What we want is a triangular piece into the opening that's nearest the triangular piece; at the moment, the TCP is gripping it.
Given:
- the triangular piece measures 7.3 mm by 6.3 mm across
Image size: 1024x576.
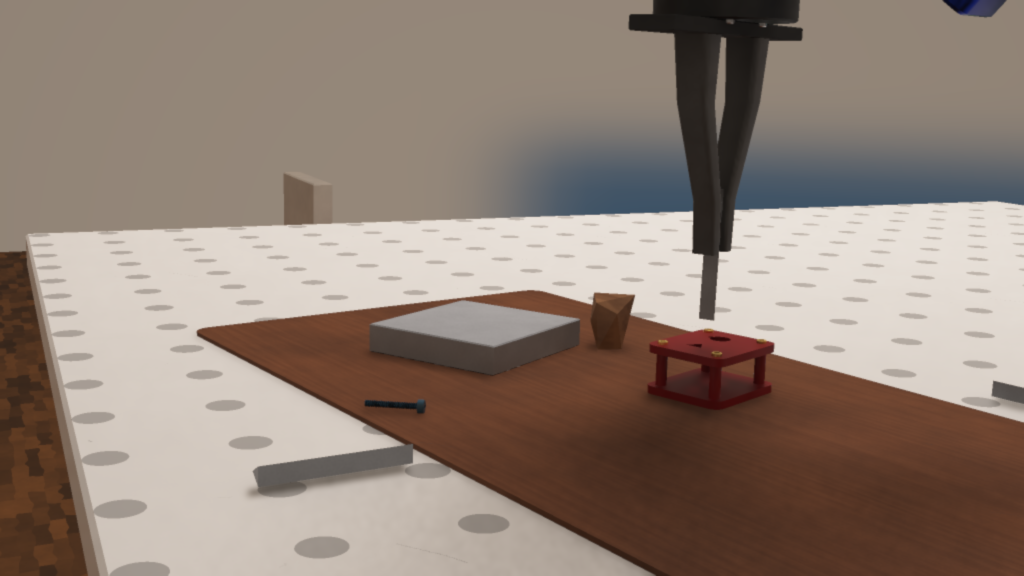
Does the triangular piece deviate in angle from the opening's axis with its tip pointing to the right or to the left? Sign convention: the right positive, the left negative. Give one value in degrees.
-1

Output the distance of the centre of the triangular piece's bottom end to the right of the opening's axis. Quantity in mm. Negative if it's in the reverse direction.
4.6

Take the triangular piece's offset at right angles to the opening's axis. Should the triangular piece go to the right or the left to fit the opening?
It should go to the left.

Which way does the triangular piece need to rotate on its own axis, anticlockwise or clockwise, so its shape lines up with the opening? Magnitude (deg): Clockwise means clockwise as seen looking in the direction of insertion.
Unclear from this view: probably between 26 deg clockwise and 2 deg anticlockwise. A closer look or another angle would help.
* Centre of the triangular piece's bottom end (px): (708, 319)
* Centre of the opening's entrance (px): (696, 345)
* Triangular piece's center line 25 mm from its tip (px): (712, 262)
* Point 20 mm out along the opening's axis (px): (698, 300)
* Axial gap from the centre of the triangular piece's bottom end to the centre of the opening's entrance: 12.2 mm
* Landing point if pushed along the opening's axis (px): (706, 346)
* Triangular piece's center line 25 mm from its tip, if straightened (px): (711, 262)
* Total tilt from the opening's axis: 3 deg
